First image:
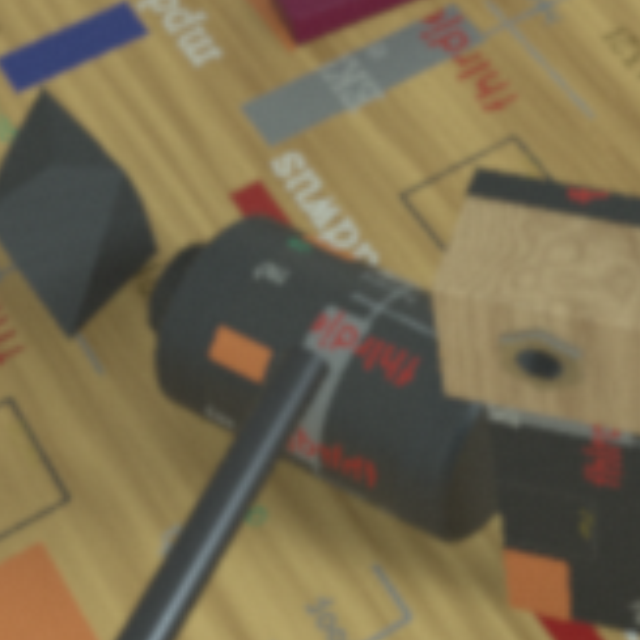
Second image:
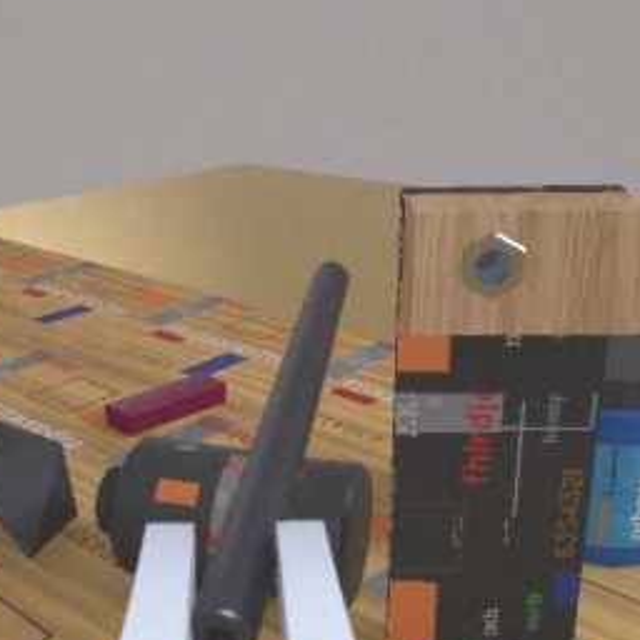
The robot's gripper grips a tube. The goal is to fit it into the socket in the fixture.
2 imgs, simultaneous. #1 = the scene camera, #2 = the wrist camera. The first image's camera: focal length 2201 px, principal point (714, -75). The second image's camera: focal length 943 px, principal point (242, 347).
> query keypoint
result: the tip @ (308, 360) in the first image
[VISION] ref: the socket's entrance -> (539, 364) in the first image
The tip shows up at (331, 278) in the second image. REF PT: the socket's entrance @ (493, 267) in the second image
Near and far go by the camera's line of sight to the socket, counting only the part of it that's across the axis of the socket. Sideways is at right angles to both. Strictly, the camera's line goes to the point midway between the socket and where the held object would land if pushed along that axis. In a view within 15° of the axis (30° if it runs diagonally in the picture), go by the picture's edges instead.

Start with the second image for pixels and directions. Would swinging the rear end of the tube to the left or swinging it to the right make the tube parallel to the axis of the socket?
right
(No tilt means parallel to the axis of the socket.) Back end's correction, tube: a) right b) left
a
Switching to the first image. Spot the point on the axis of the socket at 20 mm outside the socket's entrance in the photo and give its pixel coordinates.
(509, 450)
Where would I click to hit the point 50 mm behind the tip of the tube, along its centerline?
(176, 586)
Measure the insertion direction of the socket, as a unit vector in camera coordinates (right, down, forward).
[0.23, -0.67, 0.71]
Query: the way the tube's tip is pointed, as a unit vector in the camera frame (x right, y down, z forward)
[0.35, -0.69, 0.64]
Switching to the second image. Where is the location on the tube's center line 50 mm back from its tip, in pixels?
(307, 357)
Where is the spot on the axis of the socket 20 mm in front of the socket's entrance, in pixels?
(509, 288)
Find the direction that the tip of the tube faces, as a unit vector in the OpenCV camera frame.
[0.19, -0.40, 0.90]
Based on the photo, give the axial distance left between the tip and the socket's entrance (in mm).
9.2 mm
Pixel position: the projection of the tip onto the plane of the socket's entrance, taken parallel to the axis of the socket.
(330, 269)
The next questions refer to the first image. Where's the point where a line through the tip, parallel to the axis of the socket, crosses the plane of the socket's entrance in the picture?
(325, 322)
